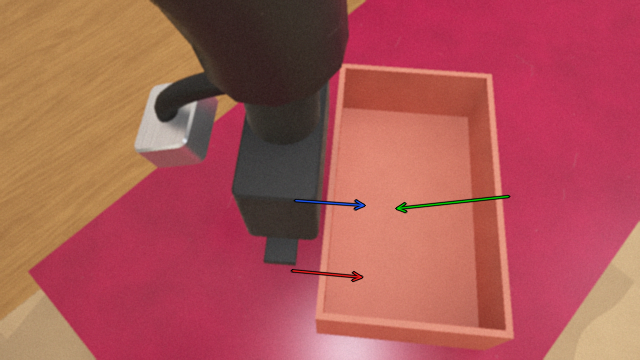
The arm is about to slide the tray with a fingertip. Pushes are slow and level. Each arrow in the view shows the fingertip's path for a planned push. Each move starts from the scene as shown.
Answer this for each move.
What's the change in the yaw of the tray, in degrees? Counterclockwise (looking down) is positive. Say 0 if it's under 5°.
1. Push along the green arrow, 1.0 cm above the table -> 0
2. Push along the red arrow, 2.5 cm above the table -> 12
